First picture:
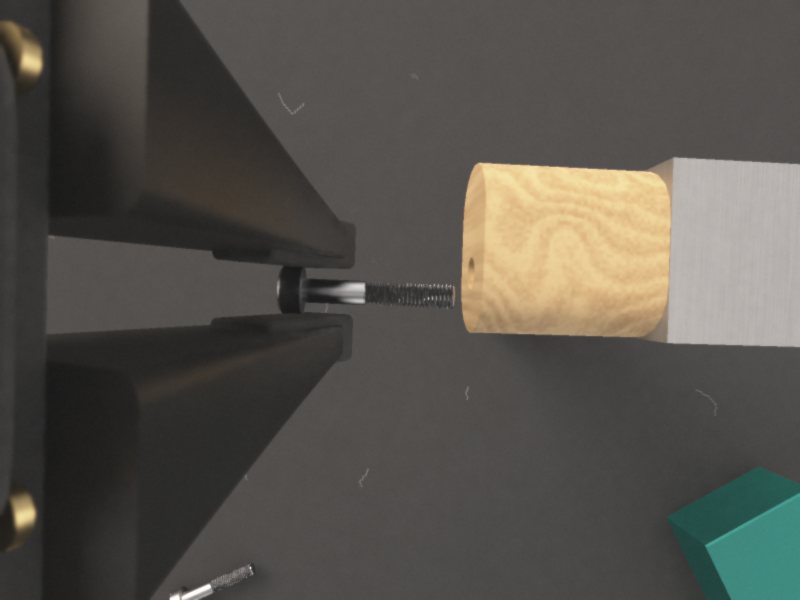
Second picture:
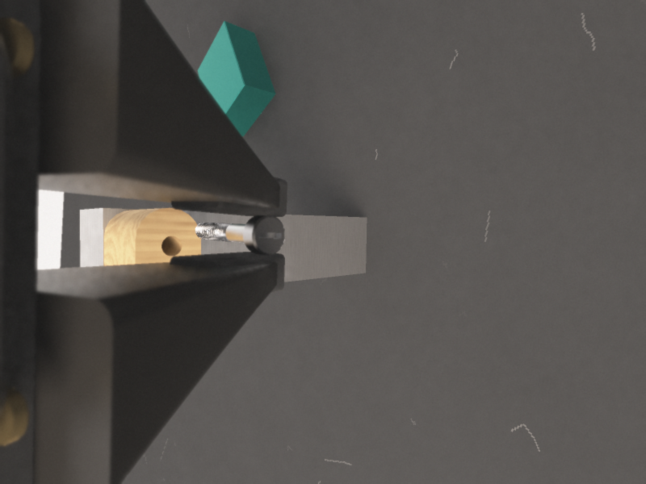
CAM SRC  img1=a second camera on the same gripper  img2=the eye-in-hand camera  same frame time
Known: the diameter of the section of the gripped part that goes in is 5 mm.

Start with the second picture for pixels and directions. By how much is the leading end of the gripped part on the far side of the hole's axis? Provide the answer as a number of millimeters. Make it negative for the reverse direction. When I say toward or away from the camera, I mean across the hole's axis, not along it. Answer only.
8.0
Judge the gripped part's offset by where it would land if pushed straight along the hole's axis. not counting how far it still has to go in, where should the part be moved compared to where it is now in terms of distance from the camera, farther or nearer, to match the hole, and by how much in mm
nearer, 8.0 mm
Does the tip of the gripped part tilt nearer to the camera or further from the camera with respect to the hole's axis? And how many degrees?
0.7 degrees nearer
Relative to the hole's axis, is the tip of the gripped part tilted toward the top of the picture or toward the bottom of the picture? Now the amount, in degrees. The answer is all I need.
0.6 degrees up
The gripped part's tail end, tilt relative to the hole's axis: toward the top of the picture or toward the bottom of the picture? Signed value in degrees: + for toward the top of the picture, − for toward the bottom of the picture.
-0.6
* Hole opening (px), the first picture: (470, 273)
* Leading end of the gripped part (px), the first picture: (452, 297)
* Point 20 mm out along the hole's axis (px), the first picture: (362, 269)
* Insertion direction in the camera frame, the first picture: [1.00, 0.03, 0.06]
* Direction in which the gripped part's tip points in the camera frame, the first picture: [1.00, 0.04, 0.05]
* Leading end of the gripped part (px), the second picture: (202, 230)
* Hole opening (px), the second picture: (171, 246)
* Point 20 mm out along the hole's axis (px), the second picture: (203, 250)
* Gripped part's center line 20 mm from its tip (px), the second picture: (238, 233)
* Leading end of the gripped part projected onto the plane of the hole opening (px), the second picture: (200, 230)
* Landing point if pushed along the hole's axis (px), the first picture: (461, 297)
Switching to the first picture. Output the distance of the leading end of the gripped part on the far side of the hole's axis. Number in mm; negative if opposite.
8.3
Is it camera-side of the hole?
No.
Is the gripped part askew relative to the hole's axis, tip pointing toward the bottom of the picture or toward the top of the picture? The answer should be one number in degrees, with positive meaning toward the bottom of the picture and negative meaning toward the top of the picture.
0.6
